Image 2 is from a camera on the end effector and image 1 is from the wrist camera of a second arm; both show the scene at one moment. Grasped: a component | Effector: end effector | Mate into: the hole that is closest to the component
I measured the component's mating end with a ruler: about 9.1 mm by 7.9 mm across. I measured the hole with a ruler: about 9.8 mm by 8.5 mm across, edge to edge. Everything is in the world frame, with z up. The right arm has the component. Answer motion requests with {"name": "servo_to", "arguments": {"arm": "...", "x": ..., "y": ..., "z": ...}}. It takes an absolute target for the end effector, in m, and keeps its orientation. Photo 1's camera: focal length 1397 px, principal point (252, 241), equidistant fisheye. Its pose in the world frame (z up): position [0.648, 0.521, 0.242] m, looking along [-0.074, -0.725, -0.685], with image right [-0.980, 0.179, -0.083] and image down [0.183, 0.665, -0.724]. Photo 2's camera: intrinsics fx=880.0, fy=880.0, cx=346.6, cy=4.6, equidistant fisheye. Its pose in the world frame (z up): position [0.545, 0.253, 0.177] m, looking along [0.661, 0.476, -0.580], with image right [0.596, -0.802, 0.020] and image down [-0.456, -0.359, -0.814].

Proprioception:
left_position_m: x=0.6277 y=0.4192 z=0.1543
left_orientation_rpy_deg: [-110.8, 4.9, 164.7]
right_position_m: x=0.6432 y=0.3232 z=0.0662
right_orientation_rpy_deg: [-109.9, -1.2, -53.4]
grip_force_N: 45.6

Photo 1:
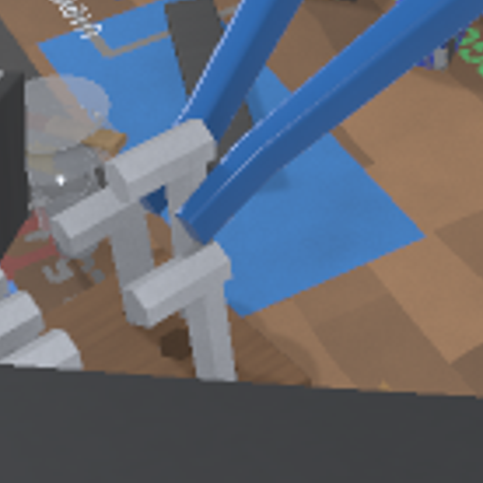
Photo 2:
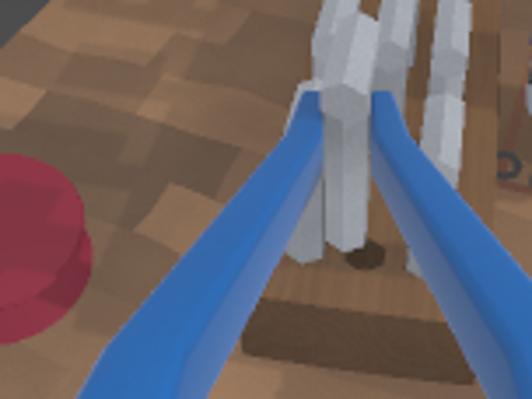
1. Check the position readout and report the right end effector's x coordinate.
0.6432
